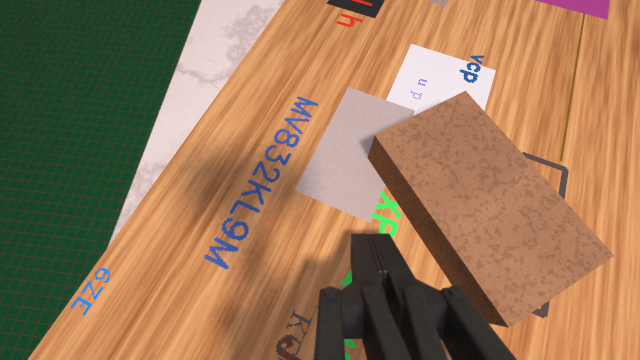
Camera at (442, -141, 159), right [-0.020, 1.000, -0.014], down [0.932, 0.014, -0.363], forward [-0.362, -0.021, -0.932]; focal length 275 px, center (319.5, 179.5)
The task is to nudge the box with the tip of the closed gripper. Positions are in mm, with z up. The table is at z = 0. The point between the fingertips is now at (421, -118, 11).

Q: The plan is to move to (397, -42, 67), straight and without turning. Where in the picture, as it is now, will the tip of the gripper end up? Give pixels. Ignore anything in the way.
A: (601, 161)

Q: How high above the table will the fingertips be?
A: 67 mm

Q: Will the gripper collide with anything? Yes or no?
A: Yes
